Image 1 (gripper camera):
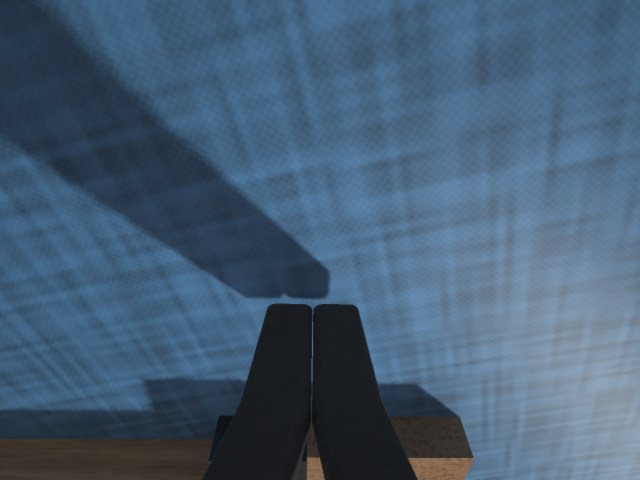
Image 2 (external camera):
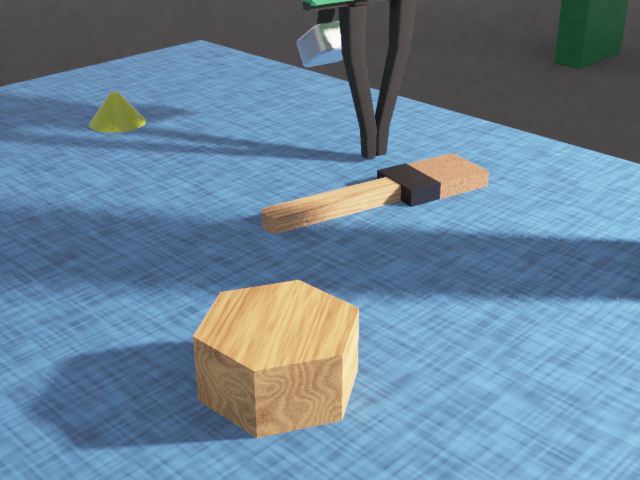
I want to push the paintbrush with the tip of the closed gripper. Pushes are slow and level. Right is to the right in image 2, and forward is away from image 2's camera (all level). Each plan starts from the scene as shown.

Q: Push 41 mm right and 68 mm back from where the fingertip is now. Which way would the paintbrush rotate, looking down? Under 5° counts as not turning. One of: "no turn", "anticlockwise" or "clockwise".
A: clockwise

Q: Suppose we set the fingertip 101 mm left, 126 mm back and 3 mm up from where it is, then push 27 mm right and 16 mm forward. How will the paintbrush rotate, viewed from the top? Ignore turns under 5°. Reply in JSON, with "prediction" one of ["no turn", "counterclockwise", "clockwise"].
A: {"prediction": "no turn"}

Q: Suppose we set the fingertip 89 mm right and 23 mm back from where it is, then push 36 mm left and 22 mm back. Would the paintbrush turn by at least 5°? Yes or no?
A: No

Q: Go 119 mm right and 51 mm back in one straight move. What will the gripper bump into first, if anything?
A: The paintbrush

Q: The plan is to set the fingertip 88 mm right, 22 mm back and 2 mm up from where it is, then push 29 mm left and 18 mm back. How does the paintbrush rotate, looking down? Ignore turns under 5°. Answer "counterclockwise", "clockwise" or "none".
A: none

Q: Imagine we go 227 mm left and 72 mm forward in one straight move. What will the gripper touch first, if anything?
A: The plastic cone

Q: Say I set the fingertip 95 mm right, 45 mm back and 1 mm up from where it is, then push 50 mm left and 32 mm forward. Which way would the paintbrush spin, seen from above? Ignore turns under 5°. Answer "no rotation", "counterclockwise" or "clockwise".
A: counterclockwise

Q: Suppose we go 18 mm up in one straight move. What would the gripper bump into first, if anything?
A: Nothing

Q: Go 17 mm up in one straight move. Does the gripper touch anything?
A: No

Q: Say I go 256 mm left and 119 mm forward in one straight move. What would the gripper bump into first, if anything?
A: The plastic cone

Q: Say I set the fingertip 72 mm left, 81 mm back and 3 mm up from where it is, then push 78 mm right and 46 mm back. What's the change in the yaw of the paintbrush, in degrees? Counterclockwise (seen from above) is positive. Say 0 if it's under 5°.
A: 39

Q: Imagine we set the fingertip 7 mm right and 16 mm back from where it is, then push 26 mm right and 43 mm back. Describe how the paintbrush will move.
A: It slides, and turns clockwise by about 15° (seen from above).
